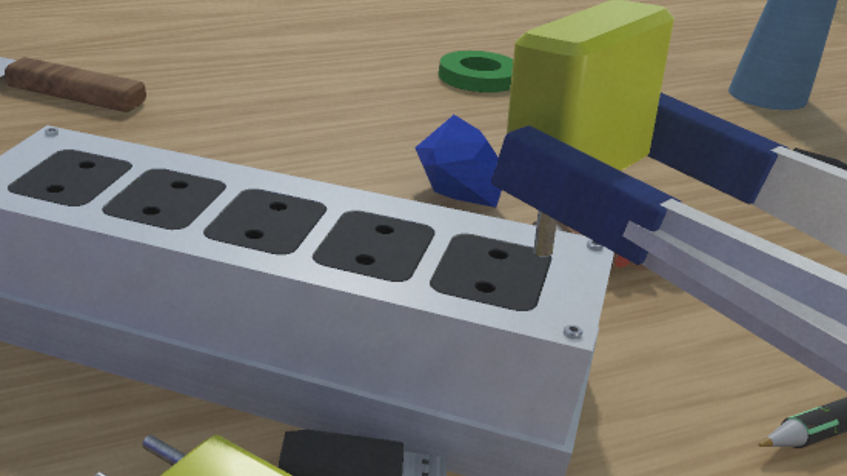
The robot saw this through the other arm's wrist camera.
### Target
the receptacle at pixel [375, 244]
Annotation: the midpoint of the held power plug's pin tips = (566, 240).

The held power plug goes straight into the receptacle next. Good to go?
Not yet. Tilt the held power plug's top 6 degrees to the right, pivoting on its tip. Turn it 26 degrees anticlockwise, as seen from its top. Shift the held power plug 47.8 mm to the left and 25.4 mm further from the camera. Then push it straight in.

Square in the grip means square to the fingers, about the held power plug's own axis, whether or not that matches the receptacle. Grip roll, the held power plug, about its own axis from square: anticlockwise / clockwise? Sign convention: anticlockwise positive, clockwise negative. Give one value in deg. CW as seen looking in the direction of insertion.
0
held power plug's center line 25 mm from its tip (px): (580, 139)
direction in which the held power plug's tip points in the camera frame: [0.06, 0.82, 0.56]
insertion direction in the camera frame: [-0.02, 0.80, 0.60]
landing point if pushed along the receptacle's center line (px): (545, 320)
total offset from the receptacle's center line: 54.1 mm
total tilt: 6 degrees
